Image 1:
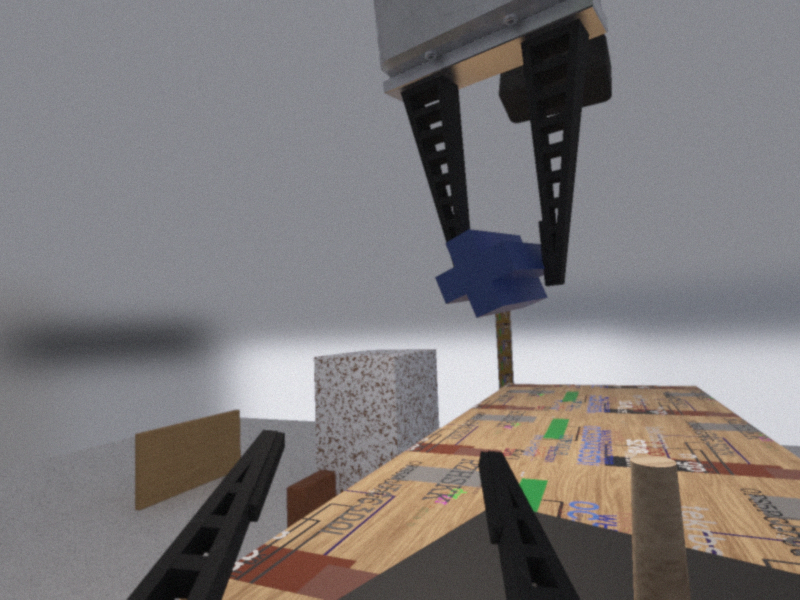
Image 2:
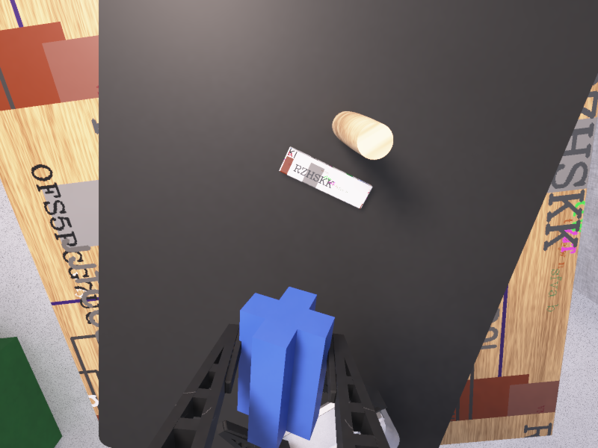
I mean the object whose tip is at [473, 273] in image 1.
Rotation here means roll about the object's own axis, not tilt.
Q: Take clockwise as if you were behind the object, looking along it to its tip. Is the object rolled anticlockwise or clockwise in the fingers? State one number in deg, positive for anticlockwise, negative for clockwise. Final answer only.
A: -18.5
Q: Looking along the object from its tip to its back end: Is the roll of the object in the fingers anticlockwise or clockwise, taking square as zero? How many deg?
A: Anticlockwise, 18.5 degrees
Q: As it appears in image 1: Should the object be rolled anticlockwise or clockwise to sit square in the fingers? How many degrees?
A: Clockwise, 18.5 degrees
